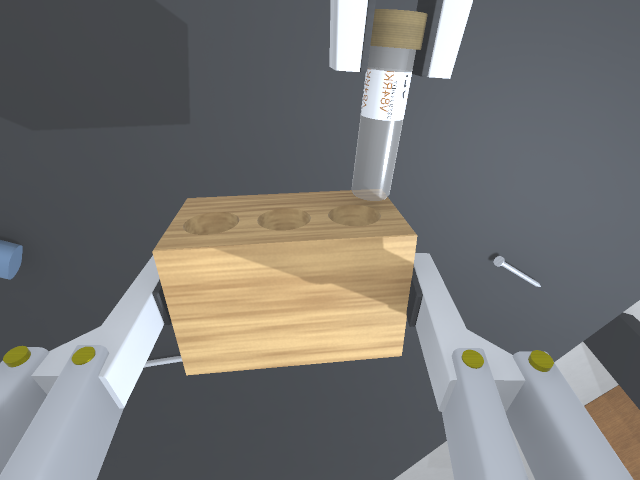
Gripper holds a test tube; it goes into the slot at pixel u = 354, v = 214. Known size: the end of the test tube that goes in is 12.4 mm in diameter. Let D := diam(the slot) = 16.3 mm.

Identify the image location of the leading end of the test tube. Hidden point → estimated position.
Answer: (369, 194)
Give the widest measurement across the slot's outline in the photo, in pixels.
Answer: 53
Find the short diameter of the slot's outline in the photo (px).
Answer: 21
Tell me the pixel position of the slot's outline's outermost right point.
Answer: (380, 215)
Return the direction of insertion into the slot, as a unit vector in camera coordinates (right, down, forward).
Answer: [0.01, 0.88, 0.47]
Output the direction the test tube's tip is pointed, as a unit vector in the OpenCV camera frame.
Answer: [-0.07, 0.86, 0.50]
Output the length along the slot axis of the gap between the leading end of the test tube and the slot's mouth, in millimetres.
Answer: 4
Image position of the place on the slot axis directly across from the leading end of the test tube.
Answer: (354, 204)
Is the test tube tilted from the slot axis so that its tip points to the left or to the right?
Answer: Left
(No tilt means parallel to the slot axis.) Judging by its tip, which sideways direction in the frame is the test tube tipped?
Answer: Left
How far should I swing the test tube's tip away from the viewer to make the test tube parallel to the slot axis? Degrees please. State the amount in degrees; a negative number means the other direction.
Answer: -1.6
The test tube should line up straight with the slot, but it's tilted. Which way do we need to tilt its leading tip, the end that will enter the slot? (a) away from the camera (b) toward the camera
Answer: b
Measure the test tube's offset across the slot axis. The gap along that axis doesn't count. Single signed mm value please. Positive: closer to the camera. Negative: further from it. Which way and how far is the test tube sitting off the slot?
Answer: -9
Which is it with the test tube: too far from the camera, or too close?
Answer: Too far from the camera, 9 mm.
